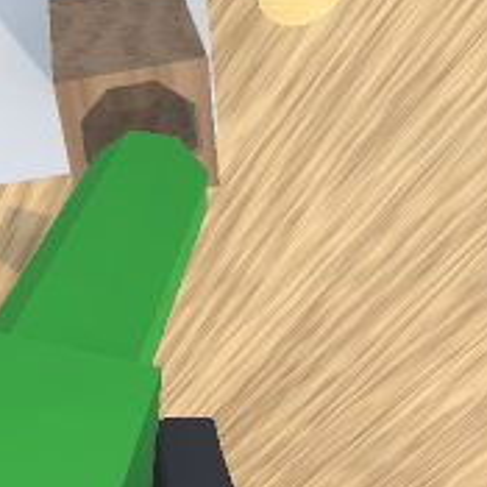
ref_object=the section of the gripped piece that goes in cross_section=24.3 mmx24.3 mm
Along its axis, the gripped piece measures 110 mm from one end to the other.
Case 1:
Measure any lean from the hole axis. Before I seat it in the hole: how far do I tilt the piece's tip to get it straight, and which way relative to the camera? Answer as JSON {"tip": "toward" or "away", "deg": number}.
{"tip": "toward", "deg": 8.3}
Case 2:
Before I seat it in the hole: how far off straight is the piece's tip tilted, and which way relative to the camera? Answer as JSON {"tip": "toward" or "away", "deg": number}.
{"tip": "away", "deg": 8.3}
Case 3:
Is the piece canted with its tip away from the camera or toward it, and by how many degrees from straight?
Tip away from the camera, 8.3°
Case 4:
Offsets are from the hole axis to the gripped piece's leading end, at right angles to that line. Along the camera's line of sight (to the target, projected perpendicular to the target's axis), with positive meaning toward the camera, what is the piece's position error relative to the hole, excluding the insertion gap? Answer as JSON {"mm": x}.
{"mm": 3.4}
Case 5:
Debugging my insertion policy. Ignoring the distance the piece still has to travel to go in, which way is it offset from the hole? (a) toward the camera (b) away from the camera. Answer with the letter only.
a
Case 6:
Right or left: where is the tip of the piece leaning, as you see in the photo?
right
